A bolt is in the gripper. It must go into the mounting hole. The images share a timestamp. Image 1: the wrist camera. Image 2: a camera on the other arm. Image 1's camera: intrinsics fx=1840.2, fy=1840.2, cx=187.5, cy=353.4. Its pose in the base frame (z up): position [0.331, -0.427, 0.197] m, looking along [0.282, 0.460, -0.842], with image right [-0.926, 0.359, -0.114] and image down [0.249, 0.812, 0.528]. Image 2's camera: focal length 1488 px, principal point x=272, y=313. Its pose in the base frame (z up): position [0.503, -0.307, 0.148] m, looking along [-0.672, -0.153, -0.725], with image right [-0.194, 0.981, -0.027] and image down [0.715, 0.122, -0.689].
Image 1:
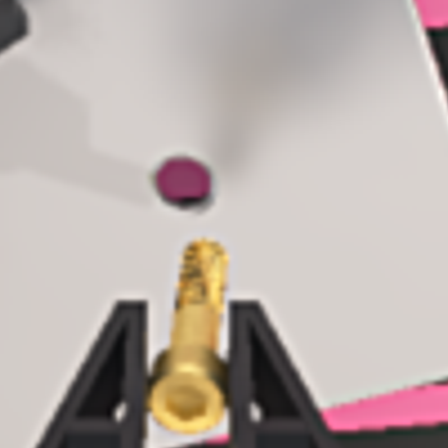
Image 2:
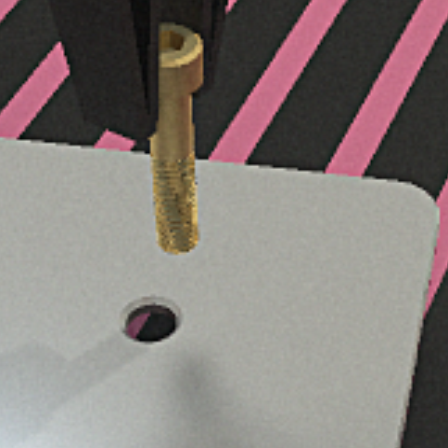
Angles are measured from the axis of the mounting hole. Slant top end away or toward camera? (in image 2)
toward

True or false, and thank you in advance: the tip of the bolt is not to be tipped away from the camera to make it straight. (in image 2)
False

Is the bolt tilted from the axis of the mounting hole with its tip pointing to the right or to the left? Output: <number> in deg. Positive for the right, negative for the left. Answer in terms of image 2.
-2

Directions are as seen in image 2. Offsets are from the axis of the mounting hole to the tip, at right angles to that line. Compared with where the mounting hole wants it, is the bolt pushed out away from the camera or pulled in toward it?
Pushed out

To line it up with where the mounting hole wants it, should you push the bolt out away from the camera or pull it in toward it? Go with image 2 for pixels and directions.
Pull in

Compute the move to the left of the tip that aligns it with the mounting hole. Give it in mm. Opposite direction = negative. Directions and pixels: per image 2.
4.3

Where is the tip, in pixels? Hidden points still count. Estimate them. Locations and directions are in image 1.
x=205, y=257

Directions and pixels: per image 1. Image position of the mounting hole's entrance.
x=182, y=187

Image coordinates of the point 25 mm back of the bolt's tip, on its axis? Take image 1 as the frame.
x=188, y=387

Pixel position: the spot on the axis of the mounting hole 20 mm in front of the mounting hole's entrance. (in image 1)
x=159, y=276

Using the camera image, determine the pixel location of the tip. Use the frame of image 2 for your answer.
x=177, y=241

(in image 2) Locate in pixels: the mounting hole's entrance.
x=150, y=319

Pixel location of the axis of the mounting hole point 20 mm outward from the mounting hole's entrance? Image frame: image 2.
x=135, y=196

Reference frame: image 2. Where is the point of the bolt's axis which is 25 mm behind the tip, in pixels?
x=166, y=63

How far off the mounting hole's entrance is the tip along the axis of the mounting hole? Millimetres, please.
11.2 mm

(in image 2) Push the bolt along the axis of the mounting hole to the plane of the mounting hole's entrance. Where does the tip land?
x=184, y=307

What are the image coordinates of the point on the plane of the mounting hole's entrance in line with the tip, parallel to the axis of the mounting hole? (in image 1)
x=216, y=208
